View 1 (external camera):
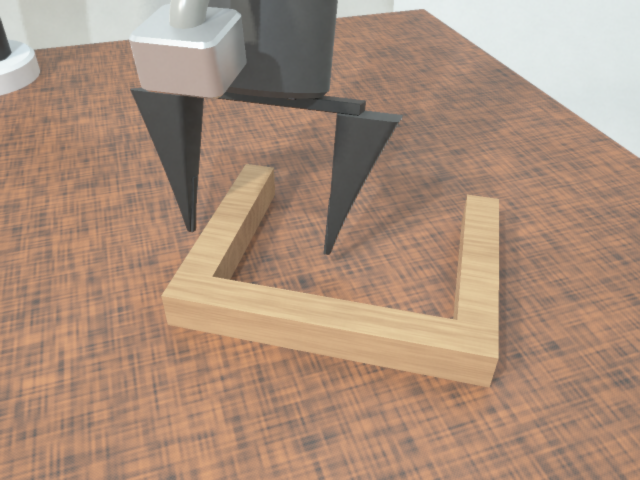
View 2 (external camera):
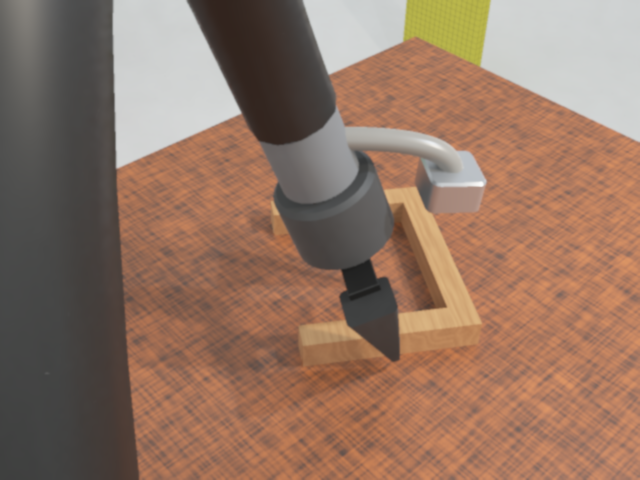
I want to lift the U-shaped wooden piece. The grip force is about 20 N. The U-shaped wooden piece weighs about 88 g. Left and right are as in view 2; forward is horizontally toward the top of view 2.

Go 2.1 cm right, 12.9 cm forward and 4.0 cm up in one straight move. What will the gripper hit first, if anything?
The U-shaped wooden piece
